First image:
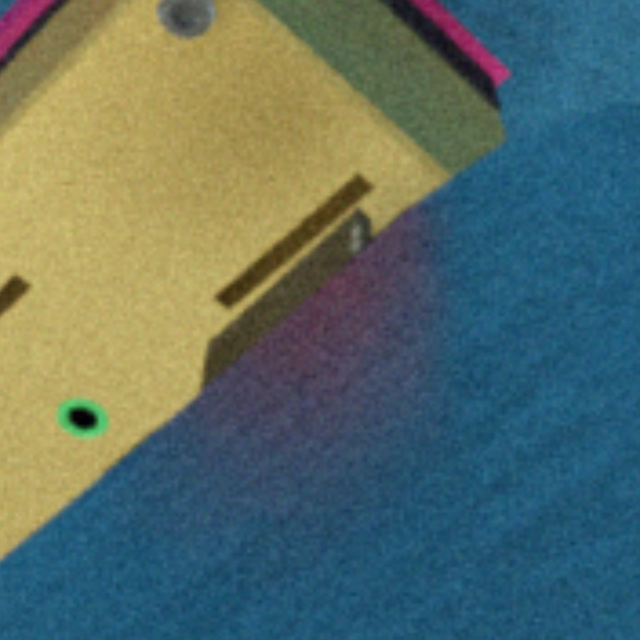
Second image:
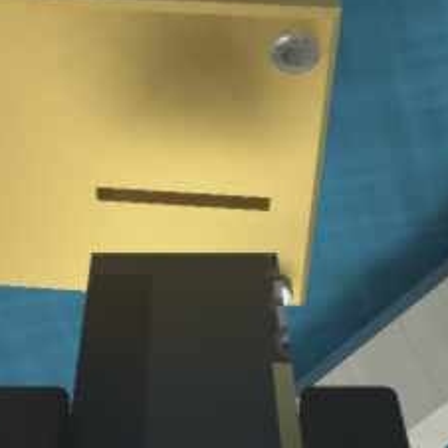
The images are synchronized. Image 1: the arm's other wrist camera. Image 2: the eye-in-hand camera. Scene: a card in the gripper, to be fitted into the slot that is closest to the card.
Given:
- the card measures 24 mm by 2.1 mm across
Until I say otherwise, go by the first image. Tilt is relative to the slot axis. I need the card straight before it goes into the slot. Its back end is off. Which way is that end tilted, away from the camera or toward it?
Toward the camera.
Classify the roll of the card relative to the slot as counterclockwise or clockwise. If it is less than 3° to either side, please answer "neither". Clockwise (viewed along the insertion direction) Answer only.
neither
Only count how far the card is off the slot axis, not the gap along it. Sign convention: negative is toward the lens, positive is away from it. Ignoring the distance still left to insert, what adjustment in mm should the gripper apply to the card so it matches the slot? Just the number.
1.4
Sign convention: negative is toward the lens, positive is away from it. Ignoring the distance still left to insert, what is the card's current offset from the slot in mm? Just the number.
-1.4
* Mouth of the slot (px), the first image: x=291, y=244
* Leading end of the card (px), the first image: x=287, y=282
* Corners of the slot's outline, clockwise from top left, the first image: x=211, y=297, x=358, y=172, x=375, y=187, x=228, y=311
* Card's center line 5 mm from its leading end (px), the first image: x=285, y=305
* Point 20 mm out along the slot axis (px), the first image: x=286, y=349
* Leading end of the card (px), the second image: x=184, y=257
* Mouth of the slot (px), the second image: x=182, y=199
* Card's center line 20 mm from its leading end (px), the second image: x=184, y=421
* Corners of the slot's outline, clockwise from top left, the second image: x=96, y=186, x=270, y=197, x=269, y=211, x=96, y=200
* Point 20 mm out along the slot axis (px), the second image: x=171, y=341
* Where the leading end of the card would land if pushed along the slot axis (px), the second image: x=188, y=193
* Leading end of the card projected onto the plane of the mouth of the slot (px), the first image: x=289, y=234
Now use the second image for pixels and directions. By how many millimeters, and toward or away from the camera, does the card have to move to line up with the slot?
1.2 mm away from the camera.
